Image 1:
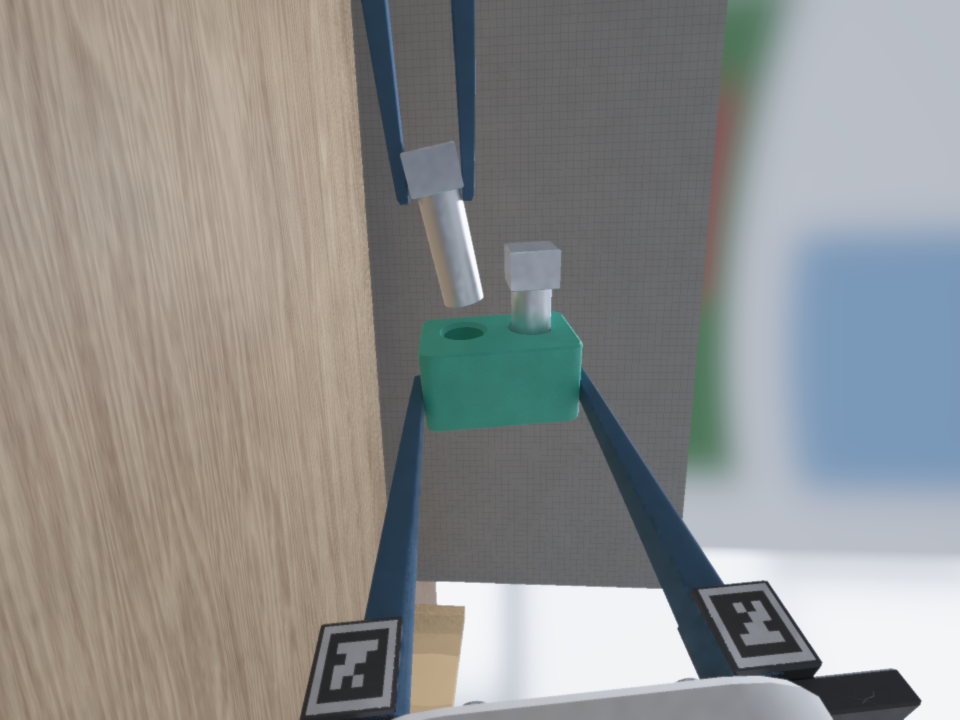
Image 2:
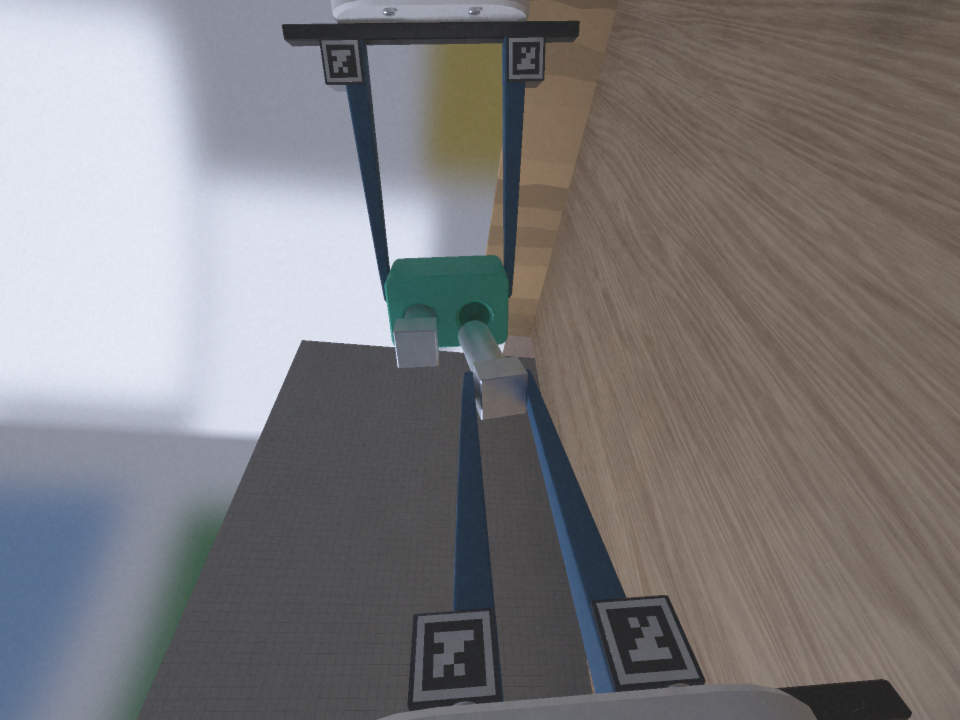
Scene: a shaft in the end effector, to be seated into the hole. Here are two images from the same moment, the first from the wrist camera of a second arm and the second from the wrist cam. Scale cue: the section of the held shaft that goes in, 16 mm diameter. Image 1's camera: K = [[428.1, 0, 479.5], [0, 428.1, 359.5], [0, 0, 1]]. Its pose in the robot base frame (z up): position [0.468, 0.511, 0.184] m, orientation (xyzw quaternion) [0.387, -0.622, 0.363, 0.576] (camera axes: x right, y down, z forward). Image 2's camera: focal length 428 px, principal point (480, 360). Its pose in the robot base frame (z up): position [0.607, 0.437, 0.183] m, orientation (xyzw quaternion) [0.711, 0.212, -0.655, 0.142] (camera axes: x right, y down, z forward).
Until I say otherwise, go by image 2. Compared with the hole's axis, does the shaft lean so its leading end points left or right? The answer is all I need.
left
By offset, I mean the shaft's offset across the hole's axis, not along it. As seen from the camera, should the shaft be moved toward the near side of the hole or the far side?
near
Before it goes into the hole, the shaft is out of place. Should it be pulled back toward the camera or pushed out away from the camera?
Pulled back
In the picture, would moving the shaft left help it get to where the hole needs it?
No
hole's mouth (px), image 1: (463, 330)
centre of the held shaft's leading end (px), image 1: (463, 299)
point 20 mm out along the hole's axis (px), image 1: (460, 283)
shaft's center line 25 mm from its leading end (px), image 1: (449, 238)
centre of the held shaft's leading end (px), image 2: (473, 335)
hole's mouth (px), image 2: (474, 318)
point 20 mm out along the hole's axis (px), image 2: (476, 334)
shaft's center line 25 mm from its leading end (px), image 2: (485, 358)
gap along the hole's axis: 11.8 mm
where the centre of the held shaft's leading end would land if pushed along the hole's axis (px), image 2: (472, 325)
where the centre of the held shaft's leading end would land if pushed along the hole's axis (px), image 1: (465, 326)
